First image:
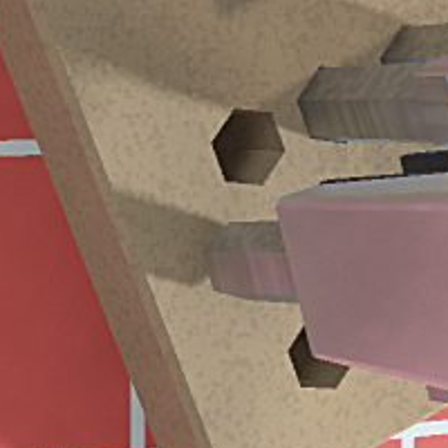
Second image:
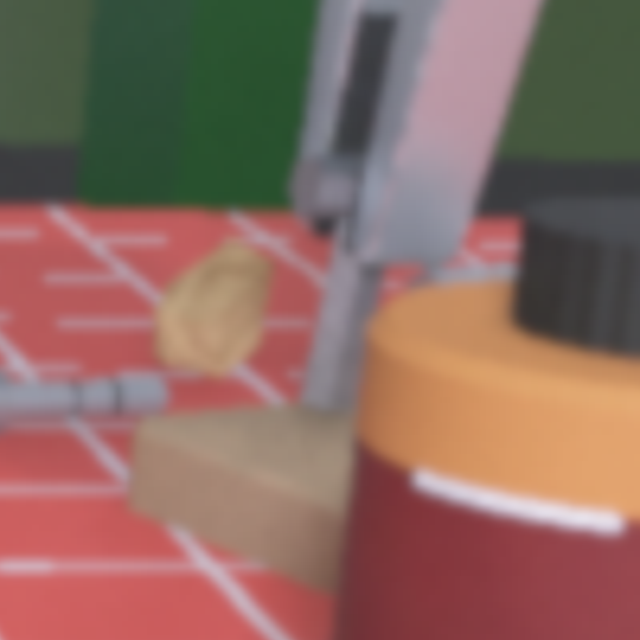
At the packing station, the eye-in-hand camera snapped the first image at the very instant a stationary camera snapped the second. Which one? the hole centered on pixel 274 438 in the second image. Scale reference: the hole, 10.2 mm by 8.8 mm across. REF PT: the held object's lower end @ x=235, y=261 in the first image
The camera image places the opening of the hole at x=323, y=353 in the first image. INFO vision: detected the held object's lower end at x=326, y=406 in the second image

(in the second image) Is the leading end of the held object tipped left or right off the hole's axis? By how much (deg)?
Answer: 6 degrees left
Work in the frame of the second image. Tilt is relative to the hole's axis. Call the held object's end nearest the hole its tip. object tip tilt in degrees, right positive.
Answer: -6
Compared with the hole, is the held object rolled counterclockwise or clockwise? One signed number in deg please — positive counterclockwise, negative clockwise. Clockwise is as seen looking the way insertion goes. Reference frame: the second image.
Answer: -9
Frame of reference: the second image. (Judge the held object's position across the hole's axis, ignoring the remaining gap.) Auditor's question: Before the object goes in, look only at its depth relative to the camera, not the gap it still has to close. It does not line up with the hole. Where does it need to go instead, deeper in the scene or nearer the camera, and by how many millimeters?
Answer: Nearer the camera, 17 mm
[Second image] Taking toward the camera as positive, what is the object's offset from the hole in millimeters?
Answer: -17 mm
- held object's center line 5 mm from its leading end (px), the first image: x=260, y=261
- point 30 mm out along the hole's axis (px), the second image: x=295, y=245
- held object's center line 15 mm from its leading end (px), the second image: x=347, y=314
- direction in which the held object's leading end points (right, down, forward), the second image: [-0.15, 0.93, 0.35]
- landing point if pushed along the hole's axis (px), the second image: x=325, y=418
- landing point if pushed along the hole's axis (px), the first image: x=226, y=259
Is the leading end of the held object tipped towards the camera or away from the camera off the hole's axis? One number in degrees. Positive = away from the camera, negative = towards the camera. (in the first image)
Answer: 0
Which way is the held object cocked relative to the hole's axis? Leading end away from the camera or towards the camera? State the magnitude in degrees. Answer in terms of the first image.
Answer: 0 degrees
